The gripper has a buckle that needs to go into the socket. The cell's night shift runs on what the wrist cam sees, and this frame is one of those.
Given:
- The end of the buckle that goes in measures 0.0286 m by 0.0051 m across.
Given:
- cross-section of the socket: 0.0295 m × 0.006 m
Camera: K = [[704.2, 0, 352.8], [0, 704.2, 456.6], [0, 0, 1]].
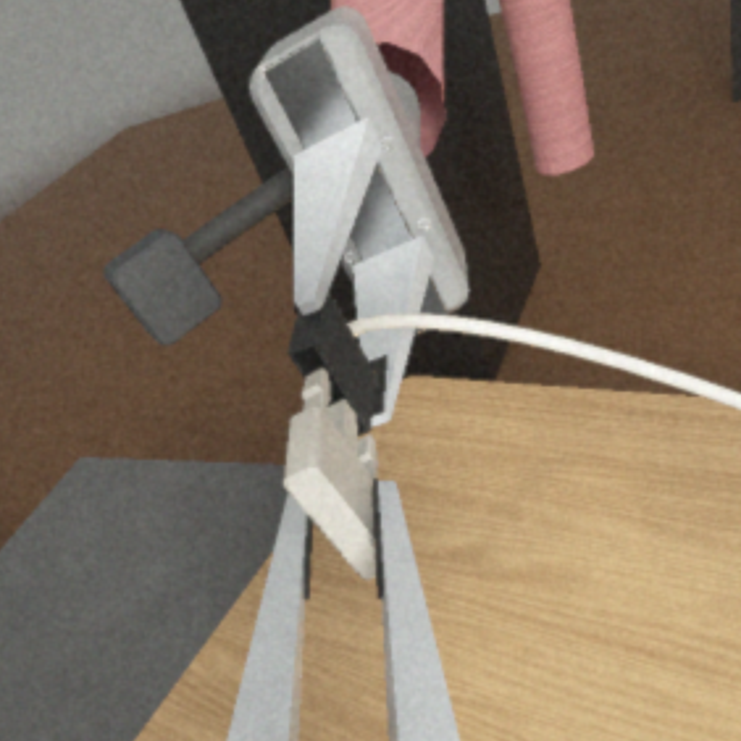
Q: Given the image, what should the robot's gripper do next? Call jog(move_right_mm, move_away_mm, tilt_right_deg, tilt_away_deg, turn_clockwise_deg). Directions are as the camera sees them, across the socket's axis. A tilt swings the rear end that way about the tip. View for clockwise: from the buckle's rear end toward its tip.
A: jog(-3.5, 1.0, -4, 5, 4)
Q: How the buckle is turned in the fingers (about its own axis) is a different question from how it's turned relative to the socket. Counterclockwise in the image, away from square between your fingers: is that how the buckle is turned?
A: Yes
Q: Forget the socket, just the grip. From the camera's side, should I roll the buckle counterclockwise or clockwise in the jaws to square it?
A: clockwise
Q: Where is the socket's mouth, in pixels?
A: (330, 394)
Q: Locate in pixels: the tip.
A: (341, 410)
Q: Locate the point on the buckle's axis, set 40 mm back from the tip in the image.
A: (341, 516)
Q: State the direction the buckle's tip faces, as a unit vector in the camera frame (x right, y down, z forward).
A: [-0.01, -0.60, 0.80]
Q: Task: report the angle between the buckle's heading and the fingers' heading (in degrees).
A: 0.0 degrees
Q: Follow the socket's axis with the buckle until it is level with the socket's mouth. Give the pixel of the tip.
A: (344, 392)
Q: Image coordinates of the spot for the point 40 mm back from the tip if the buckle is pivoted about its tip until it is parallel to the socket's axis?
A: (325, 526)
